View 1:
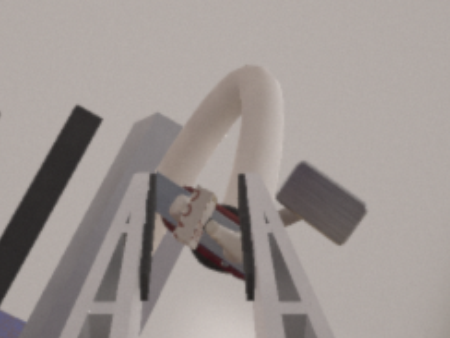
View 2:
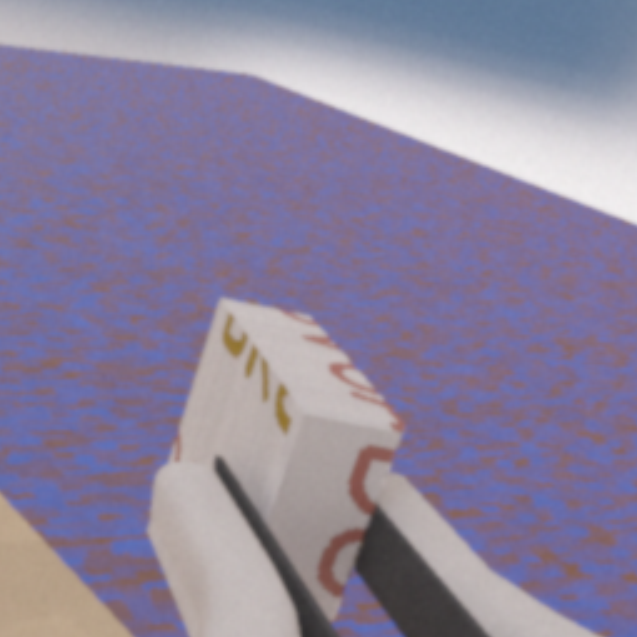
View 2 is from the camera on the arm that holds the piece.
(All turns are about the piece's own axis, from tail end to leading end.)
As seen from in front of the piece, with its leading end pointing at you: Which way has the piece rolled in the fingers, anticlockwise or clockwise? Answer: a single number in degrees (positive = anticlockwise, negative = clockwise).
8.9

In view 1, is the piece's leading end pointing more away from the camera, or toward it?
Toward

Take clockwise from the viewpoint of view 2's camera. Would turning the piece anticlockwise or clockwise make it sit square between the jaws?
Anticlockwise

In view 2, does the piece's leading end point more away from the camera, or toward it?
Away
